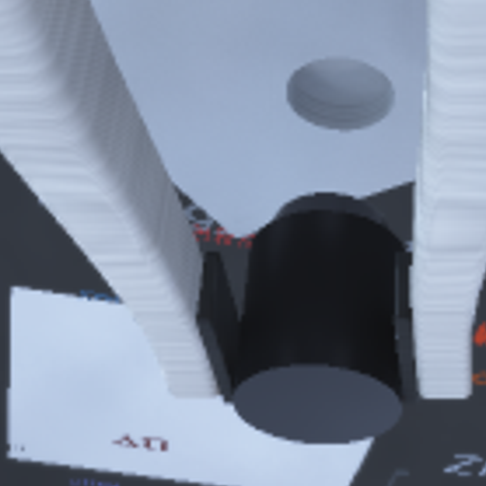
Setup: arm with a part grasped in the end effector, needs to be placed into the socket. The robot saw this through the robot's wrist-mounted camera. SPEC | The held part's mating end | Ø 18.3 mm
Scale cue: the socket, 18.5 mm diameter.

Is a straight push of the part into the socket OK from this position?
Yes. It's lined up and straight, so slide it straight in.
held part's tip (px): [330, 225]
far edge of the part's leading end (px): [328, 256]
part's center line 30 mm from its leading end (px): [318, 394]
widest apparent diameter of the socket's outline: 109 px
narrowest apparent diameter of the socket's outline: 72 px
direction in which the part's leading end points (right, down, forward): [0.03, -0.82, 0.57]
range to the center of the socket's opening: 22.6 cm
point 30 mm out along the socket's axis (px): [329, 240]
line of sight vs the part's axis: 55°
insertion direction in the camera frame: [0.03, -0.82, 0.57]
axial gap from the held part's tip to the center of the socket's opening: 27 mm
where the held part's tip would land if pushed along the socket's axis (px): [340, 95]
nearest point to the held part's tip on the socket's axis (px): [330, 225]
